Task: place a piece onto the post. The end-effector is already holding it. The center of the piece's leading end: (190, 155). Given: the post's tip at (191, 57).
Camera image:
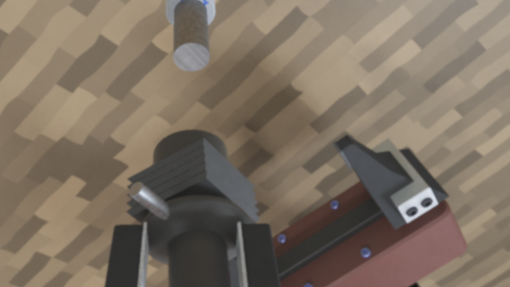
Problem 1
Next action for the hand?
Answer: Swing the piece's tail end 2 degrees to the left, pivoting on its leading end. Move the piece 1.0 mm to the right and 5.3 mm toward the viewer. Then push it straight on.
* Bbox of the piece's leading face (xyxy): [153, 128, 227, 179]
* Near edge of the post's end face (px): (191, 43)
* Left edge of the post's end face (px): (173, 57)
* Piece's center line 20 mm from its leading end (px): (194, 209)
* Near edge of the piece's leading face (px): (189, 128)
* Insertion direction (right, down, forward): [-0.03, -0.72, 0.69]
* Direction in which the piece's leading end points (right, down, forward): [-0.07, -0.71, 0.70]
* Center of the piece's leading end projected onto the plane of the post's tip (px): (188, 69)
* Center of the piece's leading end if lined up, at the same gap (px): (193, 143)
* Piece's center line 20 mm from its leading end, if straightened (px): (191, 210)
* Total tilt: 3 degrees
